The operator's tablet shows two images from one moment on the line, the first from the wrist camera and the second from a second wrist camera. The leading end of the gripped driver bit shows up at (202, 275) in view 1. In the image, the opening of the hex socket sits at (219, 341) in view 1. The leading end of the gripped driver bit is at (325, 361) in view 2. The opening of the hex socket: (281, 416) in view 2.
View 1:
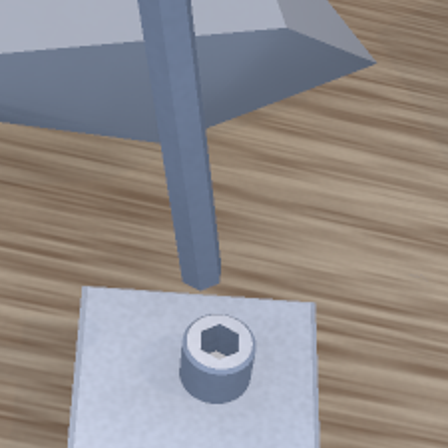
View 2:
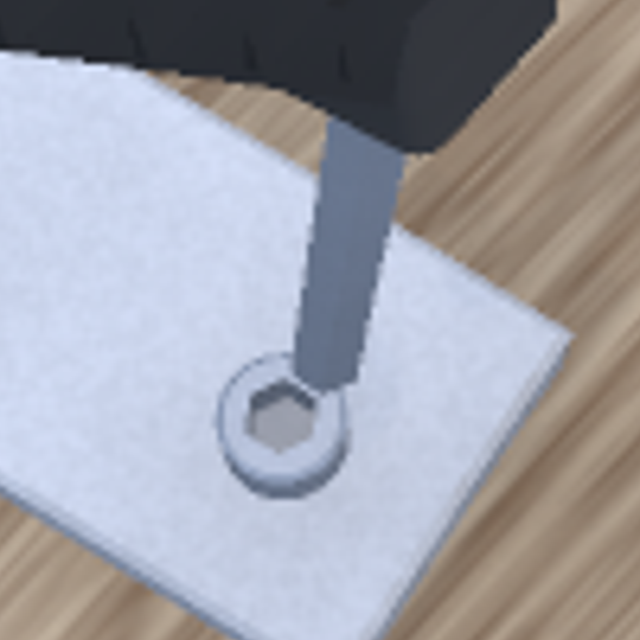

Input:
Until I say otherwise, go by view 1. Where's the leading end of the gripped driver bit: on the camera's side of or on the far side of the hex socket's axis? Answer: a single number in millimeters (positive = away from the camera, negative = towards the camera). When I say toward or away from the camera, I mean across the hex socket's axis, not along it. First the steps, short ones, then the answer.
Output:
View 1: leading end at (202, 275), hex socket at (219, 341)
View 2: leading end at (325, 361), hex socket at (281, 416)
Let g be the gap along the axis, d the offset away from view 1's camera, and s the offset to the right in view 1
s ≈ -2.4 mm
In view 1 it looks 5.7 mm out along the axis: 0.57 g + 0.82 d + 0.01 s = 5.7
In view 2 it looks 2.3 mm out along the axis: 0.21 g - 0.74 d - 0.64 s = 2.3
Solving: g = 8.2 mm, d = 1.3 mm
Final answer: 1.3
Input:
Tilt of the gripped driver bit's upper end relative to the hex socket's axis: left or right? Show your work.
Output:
Leading end at (202, 275)
20 mm back along its center line: (180, 117)
If it were straight, that would be at (219, 119)
The difference has a component of 39.2 px left
At about 12.89 px/mm, that's 39.2 / 12.89 = 3.0 mm
Its upper end leans asin(3.0 / 20) = 9° that way, so its leading end points right
Final answer: Left
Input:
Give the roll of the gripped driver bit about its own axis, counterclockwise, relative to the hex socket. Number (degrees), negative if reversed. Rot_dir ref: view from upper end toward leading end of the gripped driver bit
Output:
-4
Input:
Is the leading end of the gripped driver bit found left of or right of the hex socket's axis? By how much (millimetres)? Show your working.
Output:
Leading end at (202, 275), hex socket at (219, 341)
Gap along the axis ≈ 8.1 mm
Pushed straight in, it lands at (196, 327)
Its miss has a component of 24.9 px left
Scale that way ≈ 10.35 px/mm
Offset = 24.9 / 10.35 = 2.4 mm
Final answer: Left, 2.4 mm
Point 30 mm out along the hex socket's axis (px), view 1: (251, 119)
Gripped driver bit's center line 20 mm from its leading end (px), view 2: (355, 200)
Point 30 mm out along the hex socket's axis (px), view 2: (253, 269)
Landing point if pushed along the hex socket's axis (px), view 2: (328, 395)
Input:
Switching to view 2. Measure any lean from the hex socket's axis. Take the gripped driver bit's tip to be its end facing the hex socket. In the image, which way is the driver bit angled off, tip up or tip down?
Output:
Tip down
